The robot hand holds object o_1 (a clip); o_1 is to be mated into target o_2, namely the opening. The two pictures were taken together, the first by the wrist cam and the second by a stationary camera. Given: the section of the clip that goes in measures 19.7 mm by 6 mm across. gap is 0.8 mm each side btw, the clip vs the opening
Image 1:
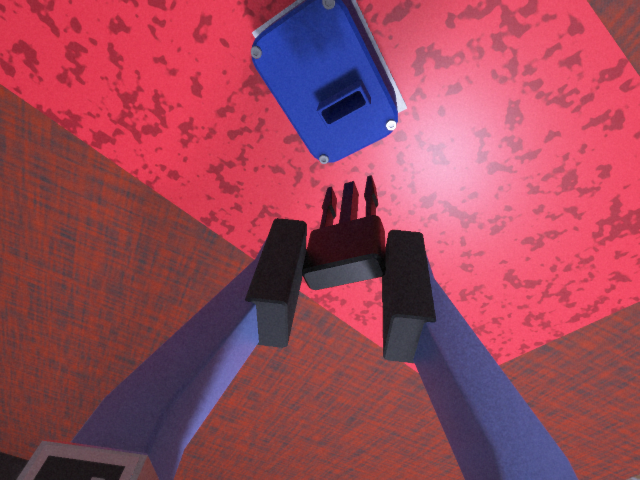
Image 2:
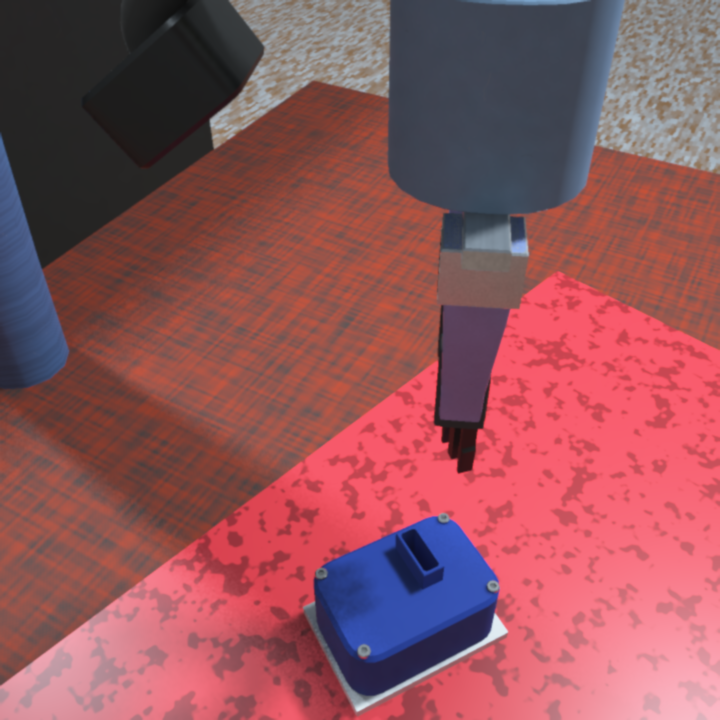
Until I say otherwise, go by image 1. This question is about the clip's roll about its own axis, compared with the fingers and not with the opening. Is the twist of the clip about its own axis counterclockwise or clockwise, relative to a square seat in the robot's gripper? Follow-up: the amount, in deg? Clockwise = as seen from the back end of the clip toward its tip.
counterclockwise, 24°

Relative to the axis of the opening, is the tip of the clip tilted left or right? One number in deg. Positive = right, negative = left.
0

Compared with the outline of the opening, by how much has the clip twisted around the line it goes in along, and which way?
Clockwise, 10°.

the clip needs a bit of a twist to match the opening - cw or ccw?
ccw

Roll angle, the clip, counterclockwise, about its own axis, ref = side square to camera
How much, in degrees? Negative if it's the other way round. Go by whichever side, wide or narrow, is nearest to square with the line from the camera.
24

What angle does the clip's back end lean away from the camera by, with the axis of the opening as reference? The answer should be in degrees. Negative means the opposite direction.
0

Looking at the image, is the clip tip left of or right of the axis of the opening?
right

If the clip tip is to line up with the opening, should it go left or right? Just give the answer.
left

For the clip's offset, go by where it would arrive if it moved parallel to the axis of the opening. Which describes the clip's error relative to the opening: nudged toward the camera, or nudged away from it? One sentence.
It's nudged away from the camera.

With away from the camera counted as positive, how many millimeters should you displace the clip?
-11.0 mm
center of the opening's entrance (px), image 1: (343, 107)
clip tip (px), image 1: (351, 188)
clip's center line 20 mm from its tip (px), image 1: (348, 217)
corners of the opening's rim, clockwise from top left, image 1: (319, 111), (359, 89), (367, 103), (327, 125)
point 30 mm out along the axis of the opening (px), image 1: (338, 132)
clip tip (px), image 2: (456, 455)
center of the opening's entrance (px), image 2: (419, 549)
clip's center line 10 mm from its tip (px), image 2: (458, 437)
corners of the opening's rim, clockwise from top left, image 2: (399, 534), (414, 527), (440, 565), (424, 572)
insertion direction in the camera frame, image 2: [0.01, 0.73, 0.68]
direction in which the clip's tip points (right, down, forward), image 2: [0.01, 0.73, 0.68]
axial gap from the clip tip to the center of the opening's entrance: 54.1 mm
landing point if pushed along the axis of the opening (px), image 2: (447, 536)
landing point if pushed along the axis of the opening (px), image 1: (357, 132)

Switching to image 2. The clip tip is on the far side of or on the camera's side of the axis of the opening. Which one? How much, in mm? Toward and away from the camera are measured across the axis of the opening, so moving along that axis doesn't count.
far side, 8.1 mm

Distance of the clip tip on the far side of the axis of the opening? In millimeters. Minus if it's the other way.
8.1
